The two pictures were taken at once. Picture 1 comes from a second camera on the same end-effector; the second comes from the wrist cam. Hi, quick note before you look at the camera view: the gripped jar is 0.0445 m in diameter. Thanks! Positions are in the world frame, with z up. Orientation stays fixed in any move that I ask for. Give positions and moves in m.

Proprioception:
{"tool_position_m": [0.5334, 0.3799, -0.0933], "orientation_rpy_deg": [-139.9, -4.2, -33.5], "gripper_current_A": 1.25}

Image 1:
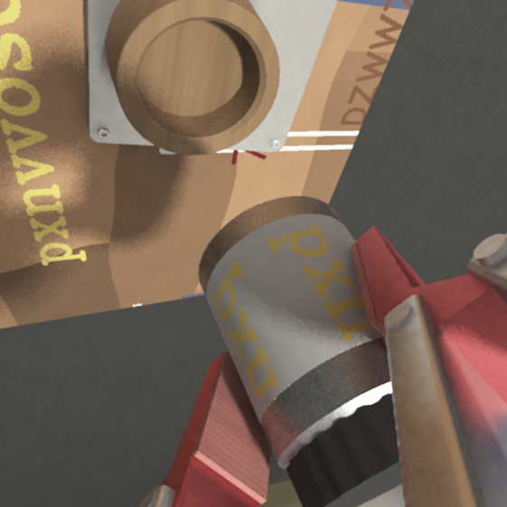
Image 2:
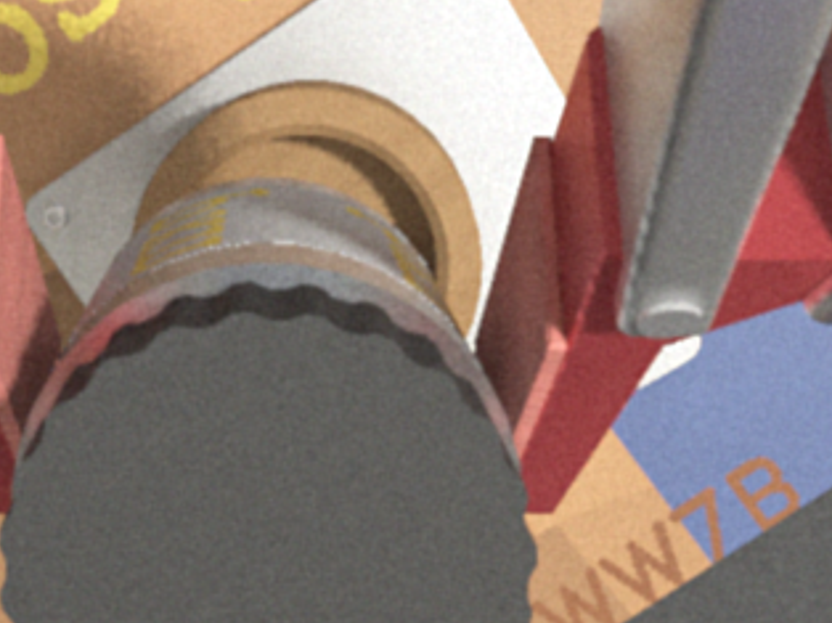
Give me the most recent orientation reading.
[-139.9, -4.2, -33.5]
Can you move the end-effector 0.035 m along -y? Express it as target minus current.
[0.0000, -0.0350, 0.0000]
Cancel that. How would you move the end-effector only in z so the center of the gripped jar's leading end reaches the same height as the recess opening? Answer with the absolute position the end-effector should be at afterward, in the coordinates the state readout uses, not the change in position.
[0.5334, 0.3799, -0.1781]
